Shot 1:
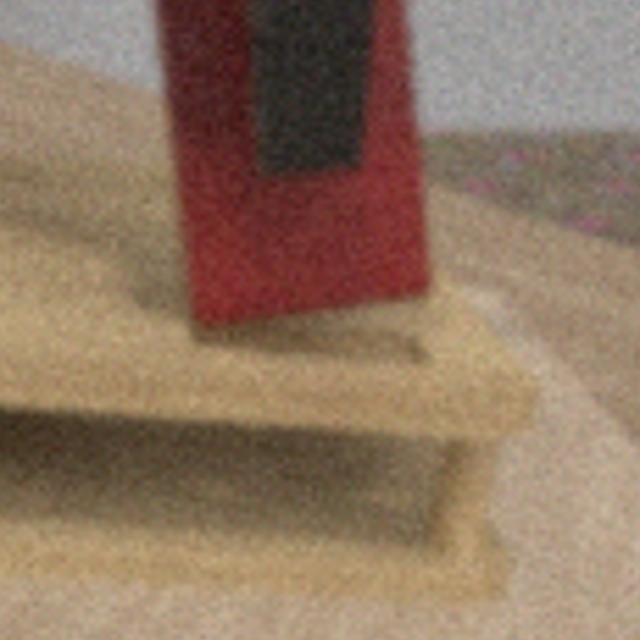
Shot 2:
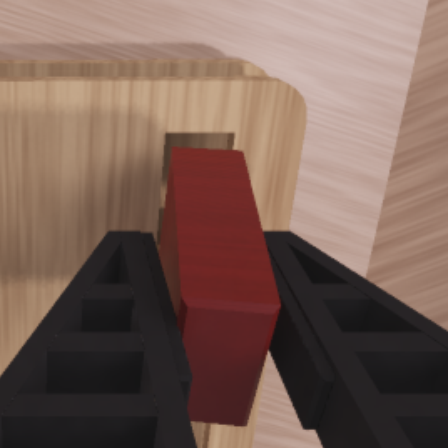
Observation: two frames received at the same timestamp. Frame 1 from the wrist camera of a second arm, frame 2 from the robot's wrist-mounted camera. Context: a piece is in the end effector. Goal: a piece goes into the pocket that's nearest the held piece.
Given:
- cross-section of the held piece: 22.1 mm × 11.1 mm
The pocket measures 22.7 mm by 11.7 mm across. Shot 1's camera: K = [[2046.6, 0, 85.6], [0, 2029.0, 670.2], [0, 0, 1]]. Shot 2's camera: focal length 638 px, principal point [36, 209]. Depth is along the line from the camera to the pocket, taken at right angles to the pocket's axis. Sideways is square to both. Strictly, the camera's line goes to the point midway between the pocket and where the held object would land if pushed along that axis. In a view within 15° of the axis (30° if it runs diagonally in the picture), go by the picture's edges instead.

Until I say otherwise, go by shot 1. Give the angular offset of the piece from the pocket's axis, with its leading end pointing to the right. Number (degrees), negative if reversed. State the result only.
13
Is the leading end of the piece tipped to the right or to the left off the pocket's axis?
right
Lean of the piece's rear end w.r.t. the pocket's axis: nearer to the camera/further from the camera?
further
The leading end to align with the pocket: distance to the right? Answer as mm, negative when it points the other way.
0.2
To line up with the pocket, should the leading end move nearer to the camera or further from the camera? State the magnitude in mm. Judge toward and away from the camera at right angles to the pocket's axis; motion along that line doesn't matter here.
0.0 mm
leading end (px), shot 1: [308, 309]
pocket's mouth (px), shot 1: [306, 339]
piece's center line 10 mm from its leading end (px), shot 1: [297, 203]
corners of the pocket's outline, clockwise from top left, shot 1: [184, 316], [413, 333], [434, 363], [192, 346]
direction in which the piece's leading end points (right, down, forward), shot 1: [0.13, 0.96, 0.26]
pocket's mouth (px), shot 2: [193, 195]
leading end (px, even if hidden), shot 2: [197, 202]
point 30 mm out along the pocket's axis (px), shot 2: [245, 280]
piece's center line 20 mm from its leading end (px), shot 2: [206, 280]
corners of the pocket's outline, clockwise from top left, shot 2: [165, 132], [235, 132], [220, 253], [155, 253]
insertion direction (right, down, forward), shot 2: [0.00, -0.39, 0.92]
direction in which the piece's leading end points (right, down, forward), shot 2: [0.14, -0.57, 0.81]
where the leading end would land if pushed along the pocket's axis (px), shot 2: [193, 196]
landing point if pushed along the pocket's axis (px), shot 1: [305, 339]
